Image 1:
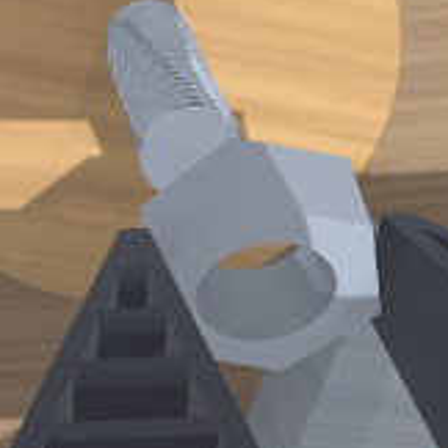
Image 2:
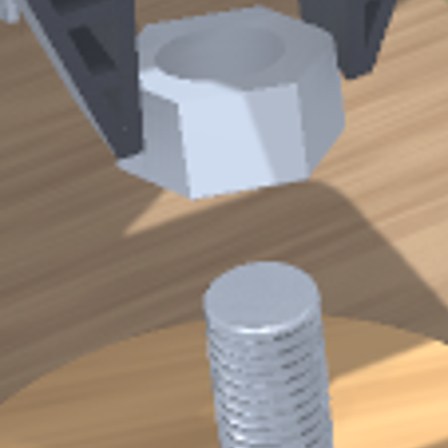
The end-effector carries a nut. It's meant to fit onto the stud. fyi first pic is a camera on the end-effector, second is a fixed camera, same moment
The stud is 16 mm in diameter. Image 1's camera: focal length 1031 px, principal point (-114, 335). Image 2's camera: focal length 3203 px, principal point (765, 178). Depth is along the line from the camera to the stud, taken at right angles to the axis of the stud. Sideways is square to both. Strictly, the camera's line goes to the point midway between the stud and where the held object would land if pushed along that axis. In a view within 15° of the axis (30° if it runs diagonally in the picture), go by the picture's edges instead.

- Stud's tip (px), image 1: (191, 154)
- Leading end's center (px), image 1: (248, 224)
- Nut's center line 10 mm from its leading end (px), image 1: (260, 274)
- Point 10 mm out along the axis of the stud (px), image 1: (202, 184)
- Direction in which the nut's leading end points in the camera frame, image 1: [0.09, -0.72, 0.69]
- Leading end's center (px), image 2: (233, 148)
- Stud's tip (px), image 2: (260, 294)
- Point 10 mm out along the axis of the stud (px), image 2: (254, 235)
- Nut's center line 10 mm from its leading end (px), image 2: (223, 78)
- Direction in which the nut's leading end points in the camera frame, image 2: [0.04, 0.89, 0.45]
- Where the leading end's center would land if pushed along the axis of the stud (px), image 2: (251, 312)
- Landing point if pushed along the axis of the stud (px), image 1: (210, 136)
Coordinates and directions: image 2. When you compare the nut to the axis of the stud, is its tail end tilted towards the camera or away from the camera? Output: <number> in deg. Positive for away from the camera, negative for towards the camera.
10
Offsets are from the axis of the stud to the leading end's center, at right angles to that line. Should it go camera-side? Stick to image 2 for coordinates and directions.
No.
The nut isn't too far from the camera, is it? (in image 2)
No, it isn't.
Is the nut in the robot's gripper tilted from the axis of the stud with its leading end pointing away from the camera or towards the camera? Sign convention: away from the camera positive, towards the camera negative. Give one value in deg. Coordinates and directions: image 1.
-8
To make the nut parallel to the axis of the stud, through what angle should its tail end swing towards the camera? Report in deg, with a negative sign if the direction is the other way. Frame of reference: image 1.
8
